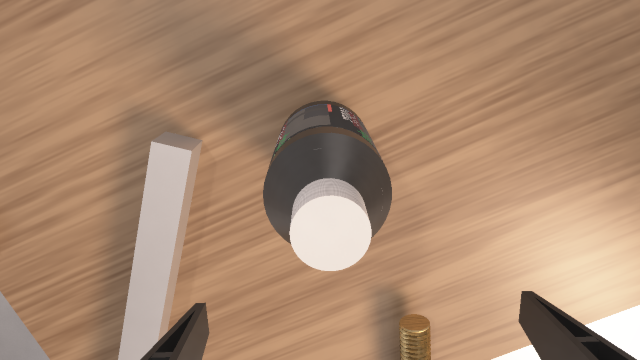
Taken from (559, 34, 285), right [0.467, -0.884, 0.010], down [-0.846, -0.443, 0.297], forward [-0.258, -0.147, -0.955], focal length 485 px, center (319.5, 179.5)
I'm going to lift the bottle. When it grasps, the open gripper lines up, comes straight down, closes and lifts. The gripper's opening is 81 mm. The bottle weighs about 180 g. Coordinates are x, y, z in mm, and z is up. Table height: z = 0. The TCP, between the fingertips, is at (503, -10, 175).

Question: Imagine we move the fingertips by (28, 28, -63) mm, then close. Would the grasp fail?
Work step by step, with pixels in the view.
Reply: Open fingertips: (206, 126) and (431, 118)
Their height above the table: 112 mm
Way in: clear.
Between the pads: nothing. They close 16 mm to the side of it.
Answer: Yes

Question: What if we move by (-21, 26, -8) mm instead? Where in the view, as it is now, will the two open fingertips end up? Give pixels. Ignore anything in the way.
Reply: (96, 322) and (387, 312)

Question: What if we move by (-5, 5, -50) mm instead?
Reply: (218, 244) and (444, 236)

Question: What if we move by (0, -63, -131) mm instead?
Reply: (366, 225) and (517, 220)

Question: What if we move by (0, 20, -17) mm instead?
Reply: (154, 255) and (436, 244)

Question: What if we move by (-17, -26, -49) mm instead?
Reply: (279, 307) and (497, 299)

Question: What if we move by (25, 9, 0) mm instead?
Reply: (215, 223) and (548, 211)
